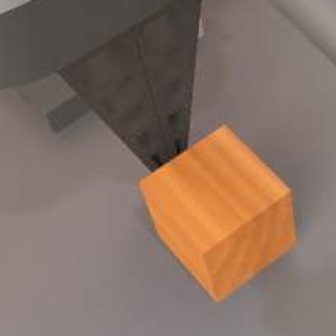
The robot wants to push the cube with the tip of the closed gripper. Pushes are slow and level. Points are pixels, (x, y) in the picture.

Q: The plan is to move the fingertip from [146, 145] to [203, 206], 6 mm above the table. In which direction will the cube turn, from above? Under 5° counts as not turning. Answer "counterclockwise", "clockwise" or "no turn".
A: no turn
